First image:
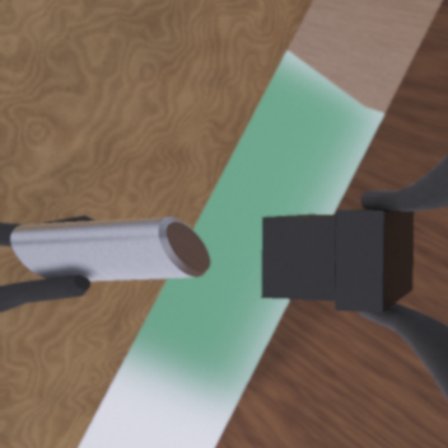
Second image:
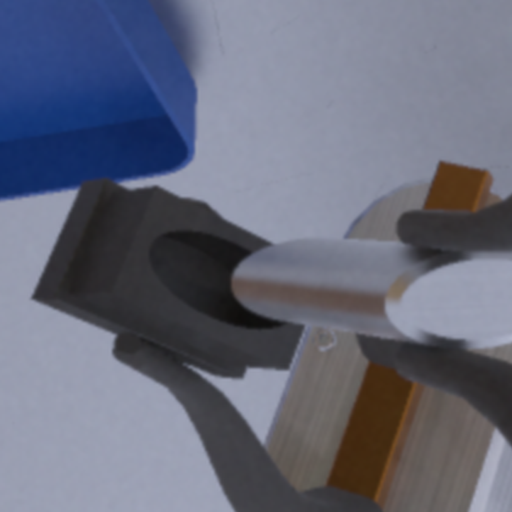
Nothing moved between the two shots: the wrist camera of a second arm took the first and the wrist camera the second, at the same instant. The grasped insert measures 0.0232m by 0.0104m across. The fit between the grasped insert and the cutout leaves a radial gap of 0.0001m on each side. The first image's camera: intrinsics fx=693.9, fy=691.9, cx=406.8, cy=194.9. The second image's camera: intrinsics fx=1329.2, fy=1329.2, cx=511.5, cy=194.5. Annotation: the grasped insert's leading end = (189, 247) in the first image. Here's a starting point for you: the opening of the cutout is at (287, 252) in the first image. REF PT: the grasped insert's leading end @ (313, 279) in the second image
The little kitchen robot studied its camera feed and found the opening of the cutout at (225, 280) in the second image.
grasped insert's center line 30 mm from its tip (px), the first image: (62, 253)
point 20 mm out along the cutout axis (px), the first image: (198, 249)
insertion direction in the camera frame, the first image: [0.98, 0.01, -0.18]
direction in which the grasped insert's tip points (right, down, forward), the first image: [0.99, -0.05, -0.16]
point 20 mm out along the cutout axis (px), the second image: (299, 279)
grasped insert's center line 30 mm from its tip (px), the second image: (456, 295)
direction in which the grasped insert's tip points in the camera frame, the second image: [-0.62, -0.01, 0.78]
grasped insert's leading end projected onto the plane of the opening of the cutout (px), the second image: (230, 280)
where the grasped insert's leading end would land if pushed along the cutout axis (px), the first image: (286, 250)

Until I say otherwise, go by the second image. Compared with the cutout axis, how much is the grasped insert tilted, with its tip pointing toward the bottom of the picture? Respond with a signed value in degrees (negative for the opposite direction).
-4

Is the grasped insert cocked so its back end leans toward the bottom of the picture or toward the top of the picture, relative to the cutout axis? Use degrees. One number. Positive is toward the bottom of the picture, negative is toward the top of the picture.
4

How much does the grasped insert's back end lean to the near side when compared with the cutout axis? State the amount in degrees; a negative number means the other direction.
1

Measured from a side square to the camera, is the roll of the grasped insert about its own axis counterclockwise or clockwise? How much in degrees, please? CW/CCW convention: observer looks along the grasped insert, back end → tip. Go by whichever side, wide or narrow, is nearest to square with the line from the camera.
counterclockwise, 8°

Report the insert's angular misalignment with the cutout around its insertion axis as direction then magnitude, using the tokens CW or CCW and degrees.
CCW 25

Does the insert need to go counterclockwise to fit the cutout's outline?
No
